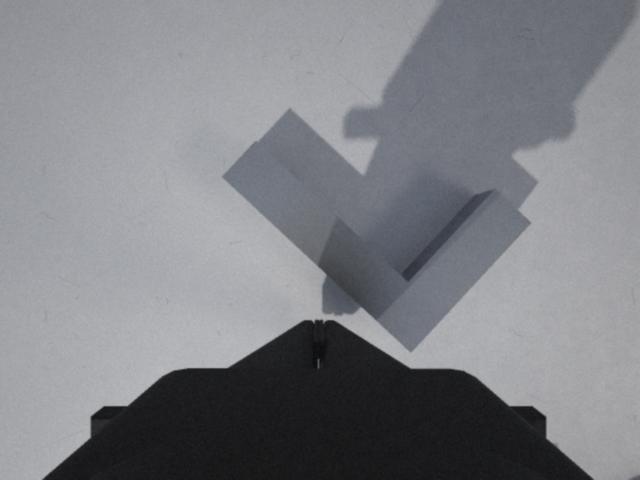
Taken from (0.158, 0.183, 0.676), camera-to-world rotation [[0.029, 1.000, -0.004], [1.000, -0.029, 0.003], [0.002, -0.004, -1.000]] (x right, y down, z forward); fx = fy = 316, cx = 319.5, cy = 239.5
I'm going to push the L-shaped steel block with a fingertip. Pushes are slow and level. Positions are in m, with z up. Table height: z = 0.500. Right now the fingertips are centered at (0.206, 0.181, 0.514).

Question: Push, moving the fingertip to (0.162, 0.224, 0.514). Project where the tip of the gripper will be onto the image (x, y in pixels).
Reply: (400, 247)

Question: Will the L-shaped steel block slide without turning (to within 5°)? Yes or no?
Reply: No
